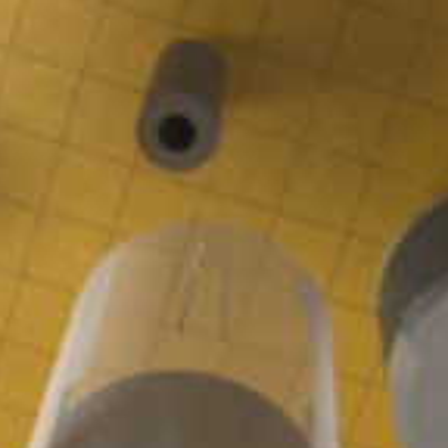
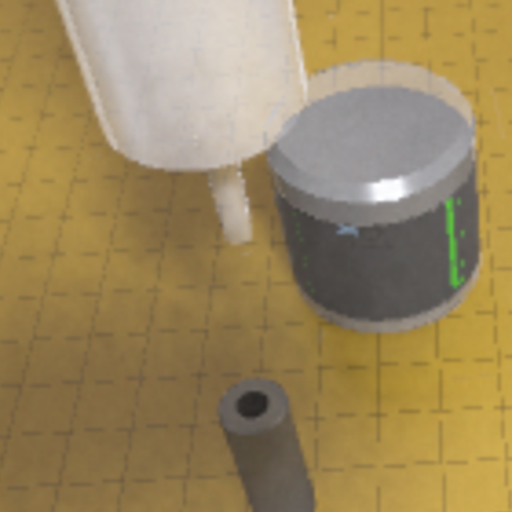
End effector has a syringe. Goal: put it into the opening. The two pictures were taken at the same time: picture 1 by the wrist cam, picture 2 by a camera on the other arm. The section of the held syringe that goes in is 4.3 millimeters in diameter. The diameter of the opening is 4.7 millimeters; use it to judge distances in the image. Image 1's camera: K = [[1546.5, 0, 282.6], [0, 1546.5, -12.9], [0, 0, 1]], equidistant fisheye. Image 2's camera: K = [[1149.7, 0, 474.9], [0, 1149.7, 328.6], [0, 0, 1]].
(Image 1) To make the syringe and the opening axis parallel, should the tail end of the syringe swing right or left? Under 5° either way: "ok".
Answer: ok
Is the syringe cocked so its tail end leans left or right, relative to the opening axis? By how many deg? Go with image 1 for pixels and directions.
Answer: Left, 0.3°
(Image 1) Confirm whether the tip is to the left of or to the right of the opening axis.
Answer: Right
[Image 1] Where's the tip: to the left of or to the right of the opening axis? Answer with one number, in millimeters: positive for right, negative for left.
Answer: 6.0
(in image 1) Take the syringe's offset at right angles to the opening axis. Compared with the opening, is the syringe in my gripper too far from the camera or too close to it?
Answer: It's too far from the camera.
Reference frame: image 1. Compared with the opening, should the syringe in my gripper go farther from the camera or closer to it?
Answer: It should go closer to the camera.
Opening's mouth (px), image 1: [176, 133]
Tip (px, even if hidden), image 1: [212, 254]
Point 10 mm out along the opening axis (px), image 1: [170, 159]
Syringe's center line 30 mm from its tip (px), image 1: [194, 386]
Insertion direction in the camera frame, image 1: [0.00, -0.19, 0.98]
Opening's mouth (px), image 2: [252, 404]
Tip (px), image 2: [239, 234]
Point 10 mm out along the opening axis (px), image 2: [238, 360]
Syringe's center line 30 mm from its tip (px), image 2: [186, 32]
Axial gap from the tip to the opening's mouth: 26.9 mm
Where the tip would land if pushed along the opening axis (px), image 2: [275, 366]
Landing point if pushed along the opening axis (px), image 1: [222, 171]
